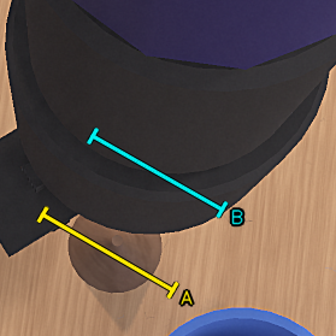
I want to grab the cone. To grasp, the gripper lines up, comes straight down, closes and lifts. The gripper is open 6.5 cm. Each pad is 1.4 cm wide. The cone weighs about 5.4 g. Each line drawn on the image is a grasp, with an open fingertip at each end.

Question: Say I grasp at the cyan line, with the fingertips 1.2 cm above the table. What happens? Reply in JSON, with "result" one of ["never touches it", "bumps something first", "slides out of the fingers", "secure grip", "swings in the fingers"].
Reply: {"result": "never touches it"}
